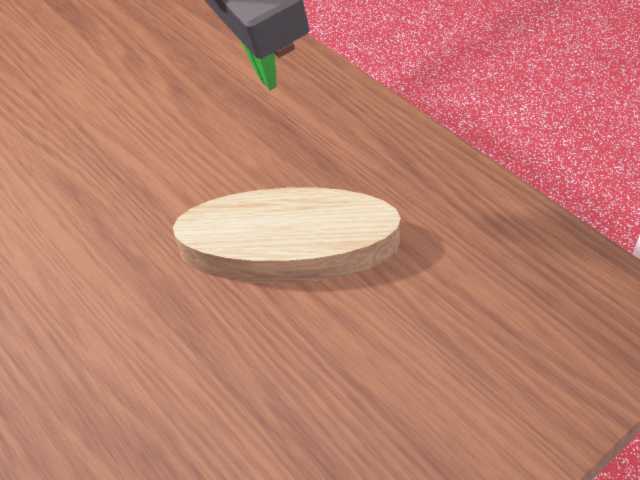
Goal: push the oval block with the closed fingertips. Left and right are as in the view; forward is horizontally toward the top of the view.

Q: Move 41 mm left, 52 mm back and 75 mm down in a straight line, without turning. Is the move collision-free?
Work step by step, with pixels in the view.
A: Path of the gripper's tip: [268, 84] to [225, 197]
Height above the table: 141 mm to 67 mm
Nothing is in the way.
Answer: Yes
